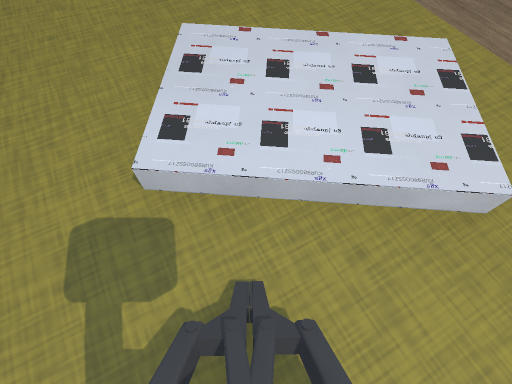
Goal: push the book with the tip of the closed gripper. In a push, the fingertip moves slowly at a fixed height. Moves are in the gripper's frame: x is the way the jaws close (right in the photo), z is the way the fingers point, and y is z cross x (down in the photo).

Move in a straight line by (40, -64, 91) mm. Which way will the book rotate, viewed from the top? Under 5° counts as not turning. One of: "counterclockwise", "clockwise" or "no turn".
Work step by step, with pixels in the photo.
The push goes from (249, 288) to (308, 112).
In the photo, it goes mostly up.
The center of mass is at (313, 105). Projected to the push's height, it's at (311, 110).
The push's line passes through the center of mass.
Pushing up, through the center of mass, slides it with almost no turn.
Answer: no turn
